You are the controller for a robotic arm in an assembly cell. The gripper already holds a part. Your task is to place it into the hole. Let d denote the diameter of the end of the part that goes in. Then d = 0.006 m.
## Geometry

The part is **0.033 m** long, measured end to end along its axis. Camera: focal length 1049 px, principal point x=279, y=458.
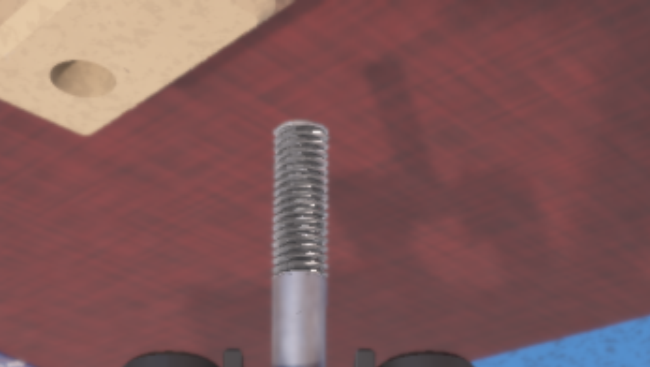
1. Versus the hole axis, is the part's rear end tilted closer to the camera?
No

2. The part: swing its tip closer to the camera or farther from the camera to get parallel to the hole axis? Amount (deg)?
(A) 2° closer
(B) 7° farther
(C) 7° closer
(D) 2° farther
B

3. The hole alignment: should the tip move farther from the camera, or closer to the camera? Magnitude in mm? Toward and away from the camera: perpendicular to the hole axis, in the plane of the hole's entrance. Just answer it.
Farther, 5 mm

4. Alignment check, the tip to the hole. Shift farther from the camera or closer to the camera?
Farther

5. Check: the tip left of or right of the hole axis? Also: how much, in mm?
Right, 24 mm

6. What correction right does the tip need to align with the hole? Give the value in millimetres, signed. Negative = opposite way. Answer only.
-24
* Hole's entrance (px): x=82, y=79
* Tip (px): x=301, y=130
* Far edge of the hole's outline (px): x=85, y=97
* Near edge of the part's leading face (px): x=304, y=119
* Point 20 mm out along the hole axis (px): x=74, y=242
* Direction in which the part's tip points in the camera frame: [0.01, -0.99, 0.11]
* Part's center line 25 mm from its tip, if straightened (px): x=301, y=347
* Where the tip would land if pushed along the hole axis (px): x=301, y=64
